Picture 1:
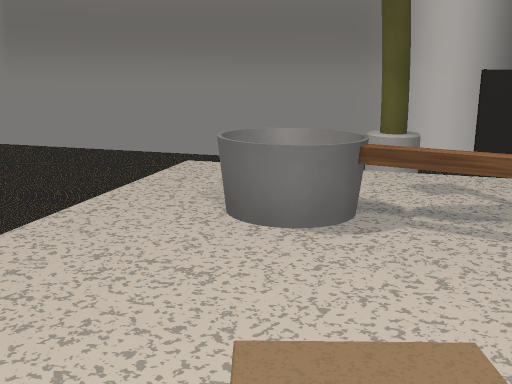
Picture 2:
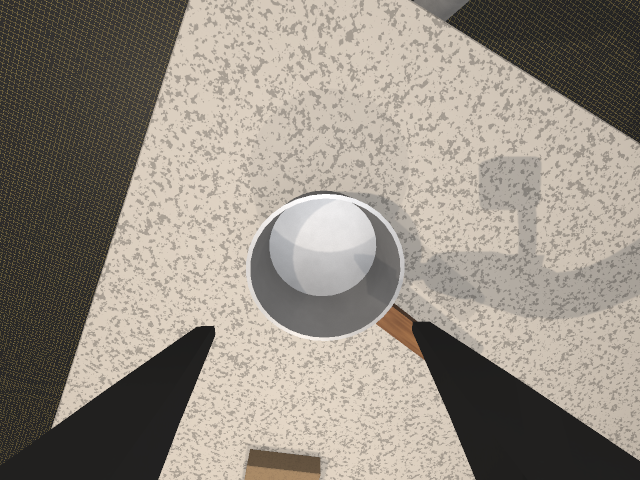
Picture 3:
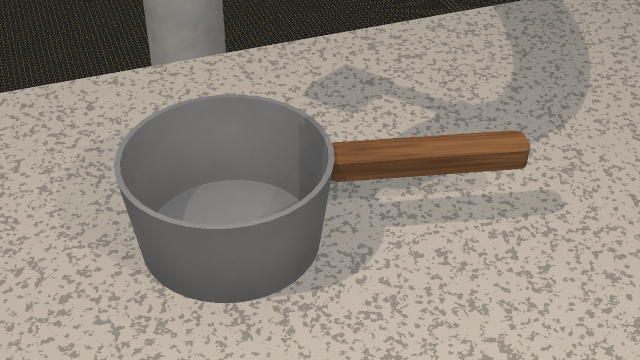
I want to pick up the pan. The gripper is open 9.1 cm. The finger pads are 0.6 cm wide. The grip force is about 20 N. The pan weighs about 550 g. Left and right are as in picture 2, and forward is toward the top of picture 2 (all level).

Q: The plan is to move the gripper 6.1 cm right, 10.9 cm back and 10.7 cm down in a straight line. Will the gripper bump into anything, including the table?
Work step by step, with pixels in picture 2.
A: Path of the gripper's tip: (314, 327) to (383, 366)
Height above the table: 18.4 cm to 7.7 cm
Nothing is in the way.
Answer: No
